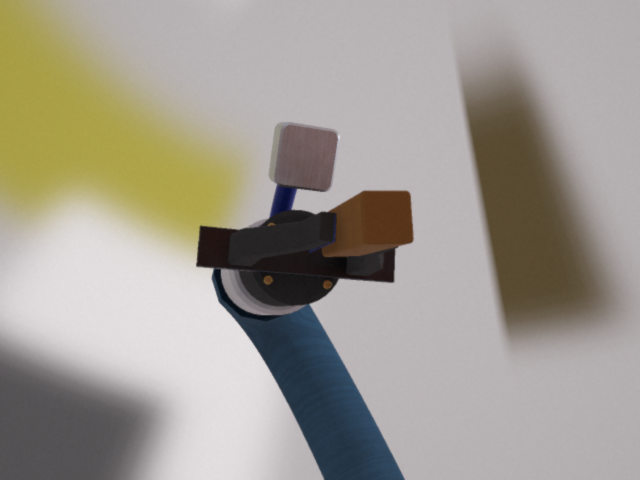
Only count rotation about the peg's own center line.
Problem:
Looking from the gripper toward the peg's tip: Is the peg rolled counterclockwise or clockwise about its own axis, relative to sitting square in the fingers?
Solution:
Clockwise
